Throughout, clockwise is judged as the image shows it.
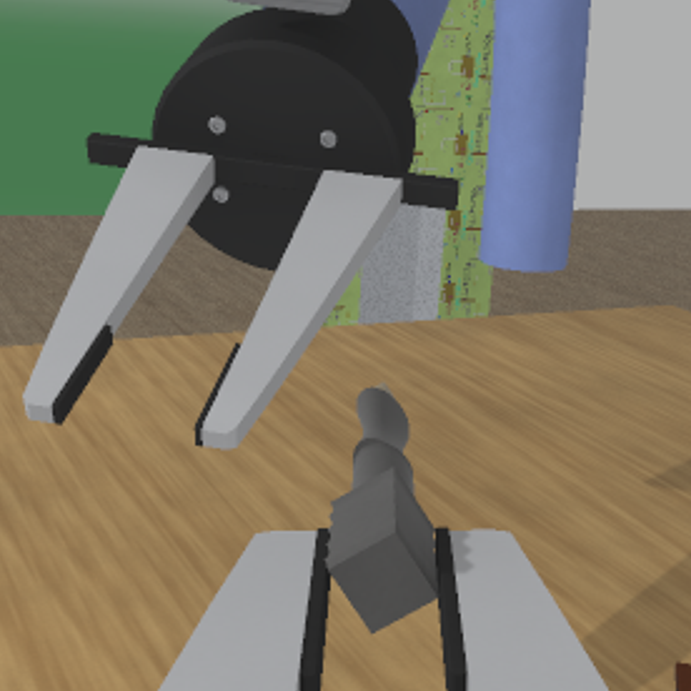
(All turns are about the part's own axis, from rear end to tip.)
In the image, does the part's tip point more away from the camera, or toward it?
Away
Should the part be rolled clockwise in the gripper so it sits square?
Yes
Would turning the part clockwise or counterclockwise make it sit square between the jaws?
Clockwise
